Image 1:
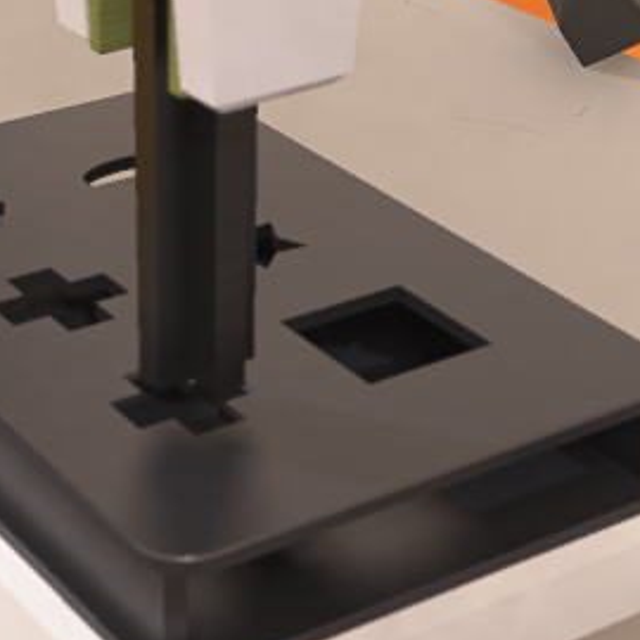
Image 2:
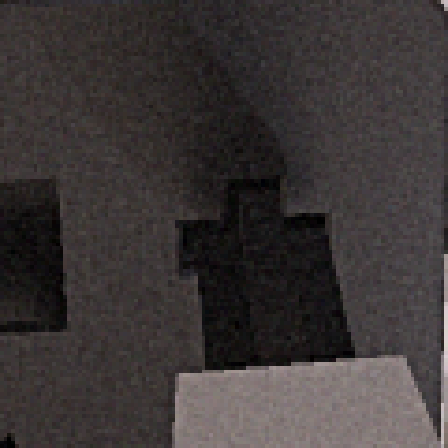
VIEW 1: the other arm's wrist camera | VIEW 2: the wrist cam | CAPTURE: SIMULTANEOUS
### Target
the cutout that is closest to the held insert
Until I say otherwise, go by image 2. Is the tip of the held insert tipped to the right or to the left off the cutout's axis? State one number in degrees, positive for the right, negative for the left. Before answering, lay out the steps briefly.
Tip at (260, 248)
10 mm back along its center line: (269, 304)
If it were straight, that would be at (269, 304)
The difference has a component of 0.0 px to the left
At about 10.21 px/mm, that's 0.0 / 10.21 = 0.0 mm
Its rear end leans asin(0.0 / 10) = 0° that way
So: 0
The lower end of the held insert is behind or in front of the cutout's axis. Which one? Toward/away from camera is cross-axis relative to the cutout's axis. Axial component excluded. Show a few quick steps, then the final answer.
Image 2: tip at (260, 248), cutout at (254, 245)
Image 1: tip at (197, 366), cutout at (183, 397)
Let g be the gap along the axis, d the offset away from image 2's camera, and s the offset to the right in image 2
s ≈ 0.6 mm
In image 2 it looks 0.4 mm out along the axis: 0.55 g + 0.84 d = 0.4
In image 1 it looks 3.5 mm out along the axis: 0.86 g + 0.39 d - 0.32 s = 3.5
Solving: g = 5.8 mm, d = -3.3 mm
So: In front
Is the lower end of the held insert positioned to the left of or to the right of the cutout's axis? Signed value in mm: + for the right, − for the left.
+0.6
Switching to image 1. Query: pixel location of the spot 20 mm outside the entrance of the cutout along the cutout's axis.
(183, 247)
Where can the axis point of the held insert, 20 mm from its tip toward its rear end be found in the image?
(196, 211)
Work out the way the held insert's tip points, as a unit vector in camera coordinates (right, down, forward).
[0.01, 0.88, 0.48]
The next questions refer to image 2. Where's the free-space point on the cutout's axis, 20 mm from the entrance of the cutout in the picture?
(272, 358)
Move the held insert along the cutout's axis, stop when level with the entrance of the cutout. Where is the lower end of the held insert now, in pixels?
(256, 218)
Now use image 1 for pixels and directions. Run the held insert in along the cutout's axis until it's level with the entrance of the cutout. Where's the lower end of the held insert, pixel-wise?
(197, 409)
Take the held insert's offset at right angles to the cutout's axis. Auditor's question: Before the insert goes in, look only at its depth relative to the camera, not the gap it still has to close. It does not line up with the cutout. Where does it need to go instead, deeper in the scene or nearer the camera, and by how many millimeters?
Deeper in the scene, 2.9 mm
